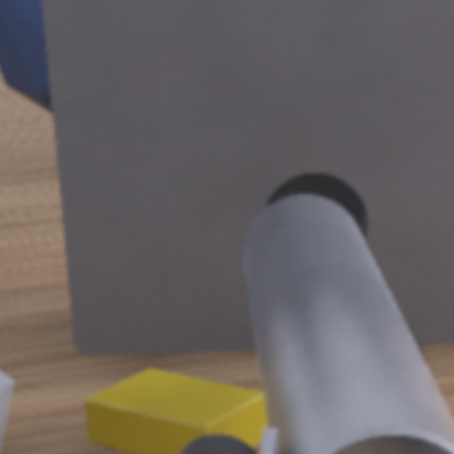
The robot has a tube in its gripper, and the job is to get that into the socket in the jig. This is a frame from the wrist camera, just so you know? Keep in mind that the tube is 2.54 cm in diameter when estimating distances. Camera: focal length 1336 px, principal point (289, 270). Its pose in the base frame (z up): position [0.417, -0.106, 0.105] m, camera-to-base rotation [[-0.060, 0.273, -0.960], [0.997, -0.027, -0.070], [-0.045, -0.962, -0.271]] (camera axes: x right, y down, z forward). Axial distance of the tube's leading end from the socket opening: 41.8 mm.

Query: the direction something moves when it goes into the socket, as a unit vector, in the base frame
[-1.00, -0.04, 0.00]
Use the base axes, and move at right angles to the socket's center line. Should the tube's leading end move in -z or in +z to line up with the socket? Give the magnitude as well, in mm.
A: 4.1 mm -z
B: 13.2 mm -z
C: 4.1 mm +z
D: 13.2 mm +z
A
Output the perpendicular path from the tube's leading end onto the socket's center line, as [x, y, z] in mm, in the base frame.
[-0.1, 2.2, -4.1]
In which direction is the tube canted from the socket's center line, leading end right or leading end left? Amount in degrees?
left, 5 degrees
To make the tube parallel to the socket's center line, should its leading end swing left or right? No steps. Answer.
right
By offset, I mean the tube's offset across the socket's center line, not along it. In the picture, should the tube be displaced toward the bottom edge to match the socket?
Yes
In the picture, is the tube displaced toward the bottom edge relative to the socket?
No
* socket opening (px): (315, 224)
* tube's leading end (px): (303, 253)
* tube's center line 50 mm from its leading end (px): (327, 329)
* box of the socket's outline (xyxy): [262, 172, 367, 275]
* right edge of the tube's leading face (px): (363, 252)
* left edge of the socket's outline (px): (261, 224)
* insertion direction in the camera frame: [0.02, -0.27, 0.96]
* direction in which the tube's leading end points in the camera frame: [-0.07, -0.28, 0.96]
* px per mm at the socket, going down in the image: 4.0
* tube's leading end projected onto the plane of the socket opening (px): (305, 208)
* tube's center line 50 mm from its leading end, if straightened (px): (299, 328)
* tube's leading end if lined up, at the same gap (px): (314, 272)
